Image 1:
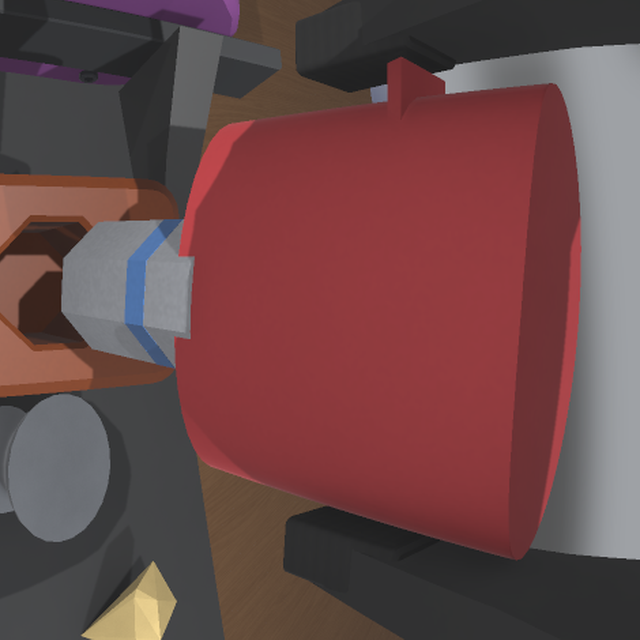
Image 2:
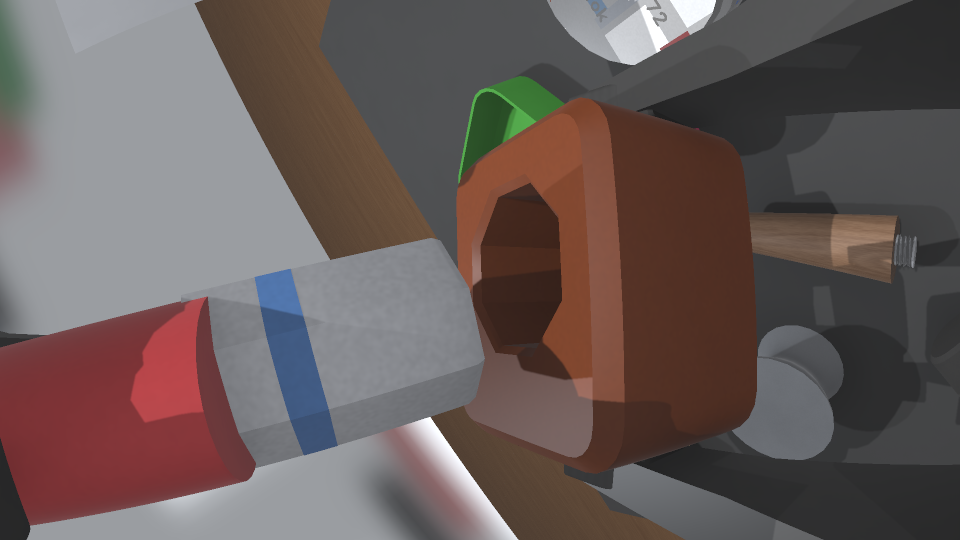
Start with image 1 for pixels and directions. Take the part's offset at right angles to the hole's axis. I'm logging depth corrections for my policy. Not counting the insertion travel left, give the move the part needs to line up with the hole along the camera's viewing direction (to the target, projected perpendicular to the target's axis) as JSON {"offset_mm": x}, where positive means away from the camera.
{"offset_mm": -6}
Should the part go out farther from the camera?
No
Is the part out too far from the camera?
Yes
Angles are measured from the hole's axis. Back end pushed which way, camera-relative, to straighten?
Toward the camera.
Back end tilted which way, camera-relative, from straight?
Away from the camera.
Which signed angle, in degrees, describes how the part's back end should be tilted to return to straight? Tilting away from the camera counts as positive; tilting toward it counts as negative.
-13.3°
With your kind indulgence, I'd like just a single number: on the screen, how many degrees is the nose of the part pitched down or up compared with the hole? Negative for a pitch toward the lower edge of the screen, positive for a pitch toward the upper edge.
+3.2°
